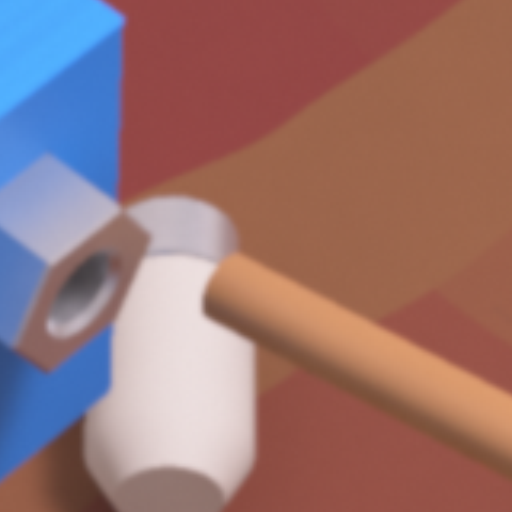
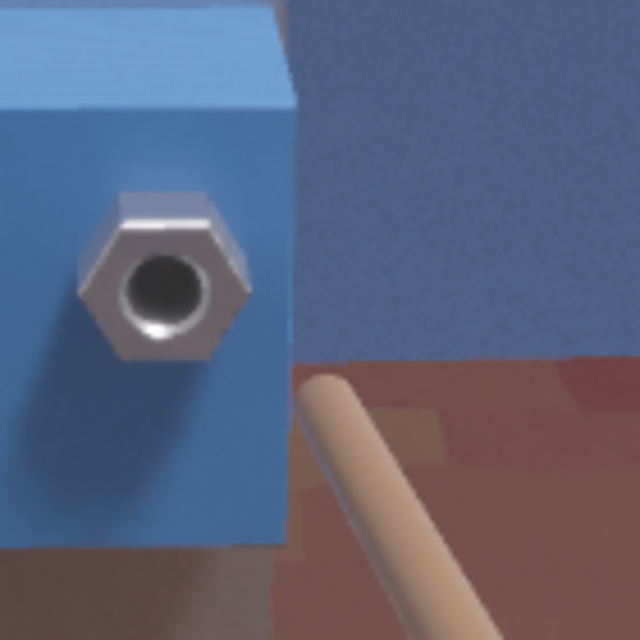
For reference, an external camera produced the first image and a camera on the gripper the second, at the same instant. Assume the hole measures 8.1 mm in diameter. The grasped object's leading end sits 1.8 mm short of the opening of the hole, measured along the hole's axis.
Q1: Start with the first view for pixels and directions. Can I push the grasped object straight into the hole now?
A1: No. Tilt the grasped object's rear end 8° down in the image and 3° away from the camera, pivoting on its tip. Move the grasped object 8 mm down in the image and 20 mm towards the camera. Then push it straight in.

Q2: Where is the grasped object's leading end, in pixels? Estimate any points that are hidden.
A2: (223, 286)

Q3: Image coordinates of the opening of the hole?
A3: (85, 293)

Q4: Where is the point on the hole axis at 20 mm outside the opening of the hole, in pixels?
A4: (246, 414)

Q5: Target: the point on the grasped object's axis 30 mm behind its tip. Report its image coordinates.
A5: (481, 422)

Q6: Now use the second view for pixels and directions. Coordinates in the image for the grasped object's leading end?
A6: (324, 404)

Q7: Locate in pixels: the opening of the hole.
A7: (164, 294)

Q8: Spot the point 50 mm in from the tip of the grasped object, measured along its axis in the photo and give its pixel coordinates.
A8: (424, 584)

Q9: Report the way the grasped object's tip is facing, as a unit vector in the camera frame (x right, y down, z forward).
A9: [-0.11, -0.20, 0.97]

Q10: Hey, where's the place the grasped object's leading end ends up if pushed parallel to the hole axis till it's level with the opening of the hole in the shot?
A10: (322, 397)

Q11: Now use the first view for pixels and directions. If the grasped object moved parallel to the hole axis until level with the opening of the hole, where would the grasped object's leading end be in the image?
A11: (209, 276)

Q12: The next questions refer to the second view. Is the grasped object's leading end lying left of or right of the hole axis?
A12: Right

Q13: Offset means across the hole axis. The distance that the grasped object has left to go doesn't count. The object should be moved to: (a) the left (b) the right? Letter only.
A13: a
